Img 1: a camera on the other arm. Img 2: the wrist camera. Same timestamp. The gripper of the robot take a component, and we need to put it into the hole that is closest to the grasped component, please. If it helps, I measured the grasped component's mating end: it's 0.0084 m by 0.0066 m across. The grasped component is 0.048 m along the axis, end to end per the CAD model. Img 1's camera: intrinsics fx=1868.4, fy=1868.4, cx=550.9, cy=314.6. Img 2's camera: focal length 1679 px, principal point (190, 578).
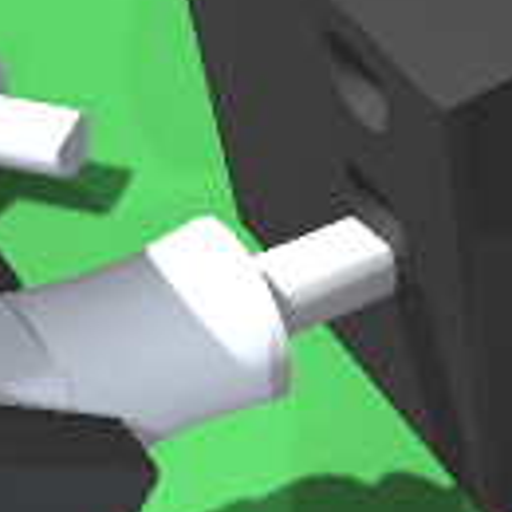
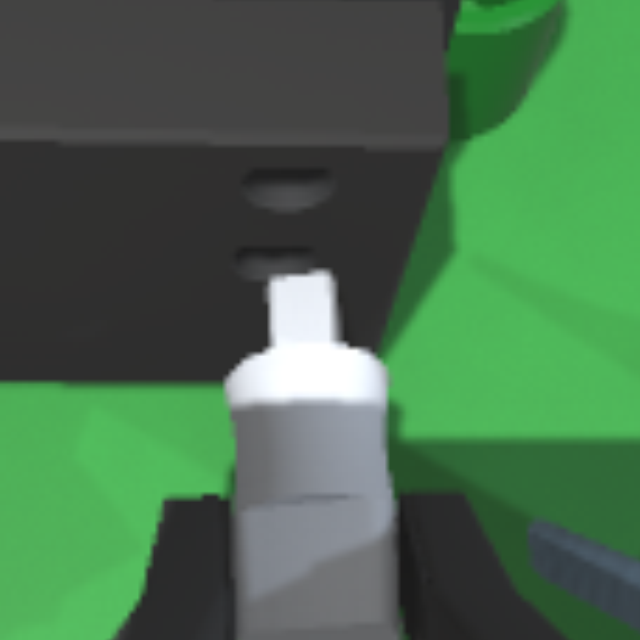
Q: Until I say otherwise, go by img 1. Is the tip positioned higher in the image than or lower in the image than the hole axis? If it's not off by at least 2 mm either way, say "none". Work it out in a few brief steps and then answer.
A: Tip at (374, 252), hole at (374, 208)
Gap along the axis ≈ 2.4 mm
Pushed straight in, it lands at (395, 241)
Its miss has a component of 39.2 px down in the image
Scale that way ≈ 10.53 px/mm
Offset = 39.2 / 10.53 = 3.7 mm
So: Lower
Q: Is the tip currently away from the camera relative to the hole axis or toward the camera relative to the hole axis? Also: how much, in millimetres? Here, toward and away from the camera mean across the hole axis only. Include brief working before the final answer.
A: Img 1: tip at (374, 252), hole at (374, 208)
Img 2: tip at (302, 286), hole at (274, 261)
Let g be the gap along the axis, d the offset away from img 1's camera, and s the offset downward in img 1
s ≈ 3.7 mm
In img 1 it looks 2.0 mm out along the axis: 0.96 g + 0.3 d = 2.0
In img 2 it looks 3.3 mm across the axis (right is positive): -0.72 d + 0.69 s = 3.3
Solving: g = 2.4 mm, d = -1.0 mm
So: Toward, 1.0 mm
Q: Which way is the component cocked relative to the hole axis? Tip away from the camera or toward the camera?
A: Away
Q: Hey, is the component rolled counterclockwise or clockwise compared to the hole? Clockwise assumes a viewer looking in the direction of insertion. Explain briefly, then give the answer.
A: Across its tip, its midline runs from (370, 224) to (377, 280)
Matched to the hole, that would run from (374, 228) to (374, 276)
So it's rolled about 13° counterclockwise
So: Counterclockwise
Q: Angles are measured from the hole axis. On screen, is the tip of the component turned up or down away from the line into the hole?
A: down
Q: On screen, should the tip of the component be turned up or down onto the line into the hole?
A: up
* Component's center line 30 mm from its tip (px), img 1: (80, 374)
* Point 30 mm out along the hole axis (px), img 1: (90, 354)
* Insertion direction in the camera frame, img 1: [0.82, -0.46, 0.35]
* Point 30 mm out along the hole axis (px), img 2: (280, 493)
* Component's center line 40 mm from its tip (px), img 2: (316, 583)
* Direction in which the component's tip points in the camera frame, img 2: [-0.01, -0.90, 0.44]
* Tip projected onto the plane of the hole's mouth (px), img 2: (301, 268)
